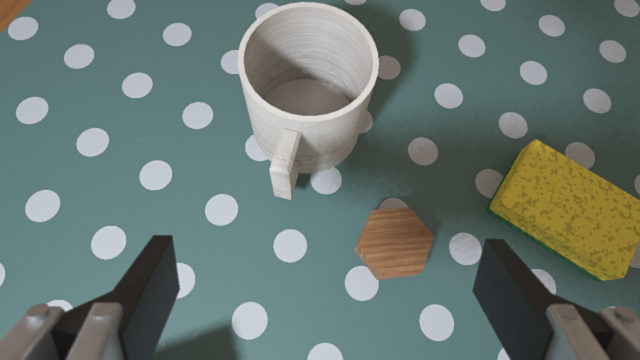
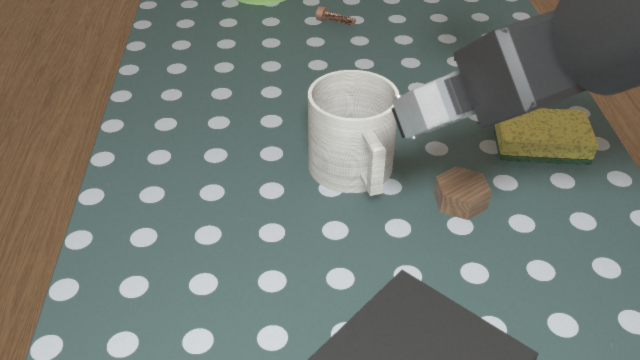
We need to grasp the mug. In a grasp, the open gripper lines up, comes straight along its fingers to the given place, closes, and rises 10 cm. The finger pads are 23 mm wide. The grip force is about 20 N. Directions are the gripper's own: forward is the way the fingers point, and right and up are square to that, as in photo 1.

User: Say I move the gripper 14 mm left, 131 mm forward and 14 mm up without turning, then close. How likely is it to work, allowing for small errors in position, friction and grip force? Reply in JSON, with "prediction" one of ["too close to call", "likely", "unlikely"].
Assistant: {"prediction": "too close to call"}

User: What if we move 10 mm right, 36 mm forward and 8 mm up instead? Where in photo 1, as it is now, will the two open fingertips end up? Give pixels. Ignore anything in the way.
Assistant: [225, 193] and [473, 197]

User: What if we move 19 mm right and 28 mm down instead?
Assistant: [237, 326] and [511, 326]

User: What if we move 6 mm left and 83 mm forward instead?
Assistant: [210, 164] and [407, 168]

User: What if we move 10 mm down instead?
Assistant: [179, 286] and [472, 288]
